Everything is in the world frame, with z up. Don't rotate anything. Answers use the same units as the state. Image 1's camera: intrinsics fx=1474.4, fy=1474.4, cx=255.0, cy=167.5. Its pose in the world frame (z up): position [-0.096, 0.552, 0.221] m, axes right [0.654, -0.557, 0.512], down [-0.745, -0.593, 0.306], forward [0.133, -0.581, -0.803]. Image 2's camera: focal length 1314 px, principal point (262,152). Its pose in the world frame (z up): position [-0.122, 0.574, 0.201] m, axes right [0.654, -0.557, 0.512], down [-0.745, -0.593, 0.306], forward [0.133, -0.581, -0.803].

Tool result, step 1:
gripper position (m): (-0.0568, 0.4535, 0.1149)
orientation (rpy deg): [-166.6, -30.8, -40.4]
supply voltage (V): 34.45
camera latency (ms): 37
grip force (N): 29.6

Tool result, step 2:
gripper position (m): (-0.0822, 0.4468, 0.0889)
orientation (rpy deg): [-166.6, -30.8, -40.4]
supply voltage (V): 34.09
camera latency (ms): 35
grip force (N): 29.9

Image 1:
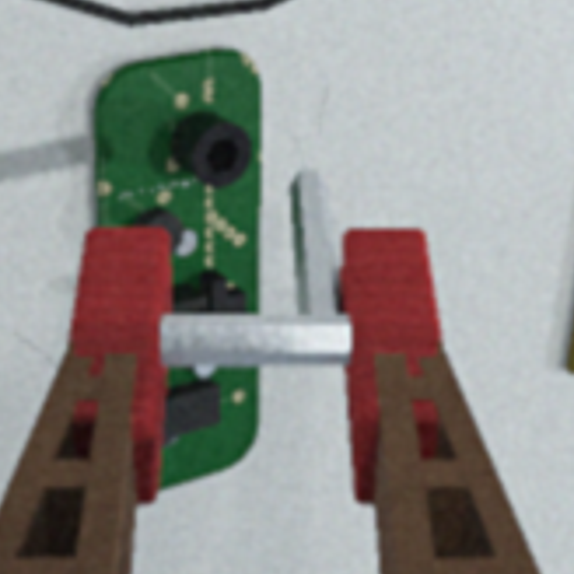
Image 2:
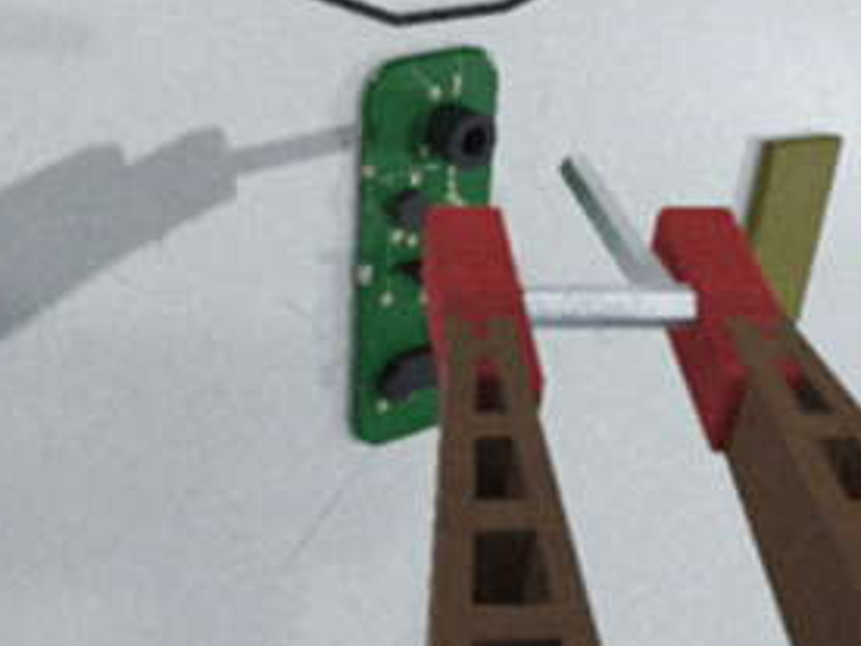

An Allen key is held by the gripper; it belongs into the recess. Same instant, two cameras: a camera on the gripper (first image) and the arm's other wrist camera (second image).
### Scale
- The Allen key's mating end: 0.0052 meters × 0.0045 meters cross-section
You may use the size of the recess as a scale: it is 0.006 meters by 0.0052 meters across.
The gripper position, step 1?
(-0.0568, 0.4535, 0.1149)

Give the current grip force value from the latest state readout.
29.9 N

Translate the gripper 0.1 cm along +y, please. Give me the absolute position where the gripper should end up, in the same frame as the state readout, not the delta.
(-0.0822, 0.4478, 0.0889)
